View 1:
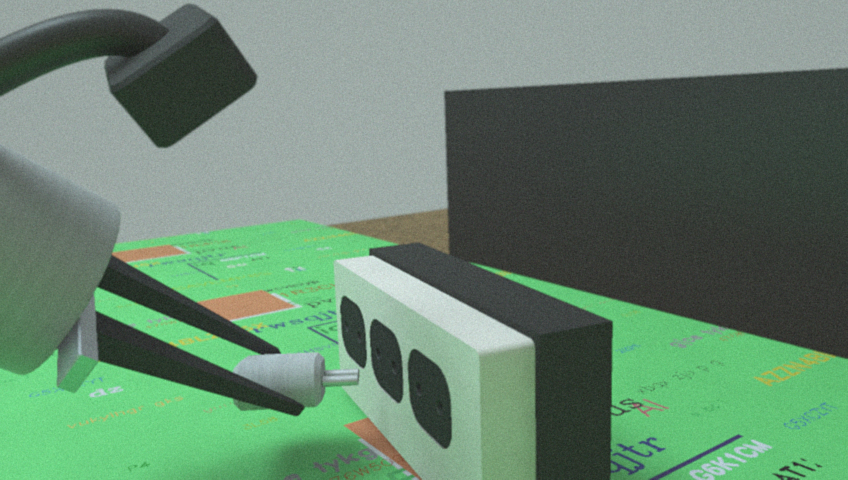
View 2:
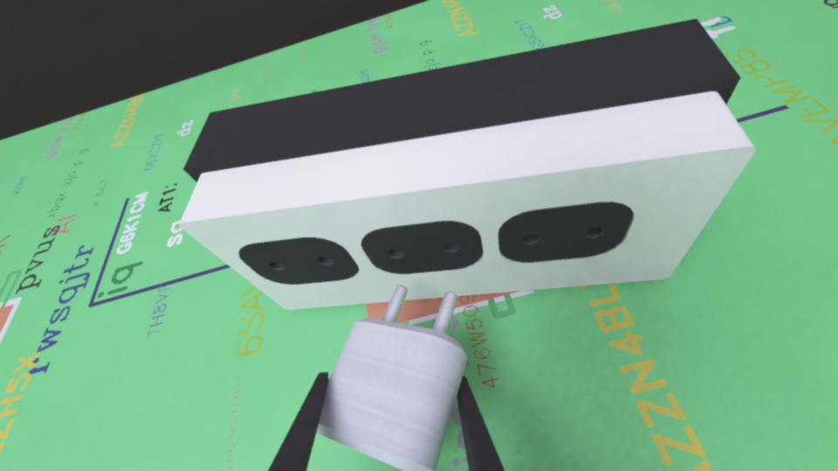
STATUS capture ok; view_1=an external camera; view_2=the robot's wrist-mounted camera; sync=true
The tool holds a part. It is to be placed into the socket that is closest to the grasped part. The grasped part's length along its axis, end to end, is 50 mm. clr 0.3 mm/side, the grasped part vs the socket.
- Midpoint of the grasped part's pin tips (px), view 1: (359, 376)
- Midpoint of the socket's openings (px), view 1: (385, 360)
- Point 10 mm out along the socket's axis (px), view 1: (363, 364)
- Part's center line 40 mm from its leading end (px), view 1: (263, 381)
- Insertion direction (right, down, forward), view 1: [0.91, -0.11, 0.39]
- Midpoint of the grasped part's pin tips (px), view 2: (426, 290)
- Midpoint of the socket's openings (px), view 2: (423, 250)
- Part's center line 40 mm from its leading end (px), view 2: (380, 416)
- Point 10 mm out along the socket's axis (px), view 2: (422, 277)
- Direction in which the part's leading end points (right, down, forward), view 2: [0.33, -0.81, 0.48]
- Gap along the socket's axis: 12 mm
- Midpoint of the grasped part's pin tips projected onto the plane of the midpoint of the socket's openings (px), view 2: (426, 258)
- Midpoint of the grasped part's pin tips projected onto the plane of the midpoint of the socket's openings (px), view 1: (386, 371)

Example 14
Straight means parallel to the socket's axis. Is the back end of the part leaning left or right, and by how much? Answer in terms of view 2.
Left, 19°

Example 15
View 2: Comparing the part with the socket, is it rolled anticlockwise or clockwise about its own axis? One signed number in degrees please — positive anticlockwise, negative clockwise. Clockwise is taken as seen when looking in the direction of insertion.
13

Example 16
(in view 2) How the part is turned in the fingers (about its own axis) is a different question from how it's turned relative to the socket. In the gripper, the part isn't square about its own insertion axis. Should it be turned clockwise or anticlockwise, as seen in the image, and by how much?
clockwise, 30°

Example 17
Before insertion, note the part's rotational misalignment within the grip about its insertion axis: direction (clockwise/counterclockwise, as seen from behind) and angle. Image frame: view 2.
Counterclockwise, 30°

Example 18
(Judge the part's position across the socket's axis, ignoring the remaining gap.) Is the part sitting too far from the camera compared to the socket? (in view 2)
Yes

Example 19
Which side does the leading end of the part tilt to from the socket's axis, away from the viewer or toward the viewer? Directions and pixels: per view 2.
Toward

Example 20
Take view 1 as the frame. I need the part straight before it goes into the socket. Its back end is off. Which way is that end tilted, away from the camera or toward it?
Away from the camera.

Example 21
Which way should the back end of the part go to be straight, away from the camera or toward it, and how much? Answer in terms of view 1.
Toward the camera, 17 degrees.

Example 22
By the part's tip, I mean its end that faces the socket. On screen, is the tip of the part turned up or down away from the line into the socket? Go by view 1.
down

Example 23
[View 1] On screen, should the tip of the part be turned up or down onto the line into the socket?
up
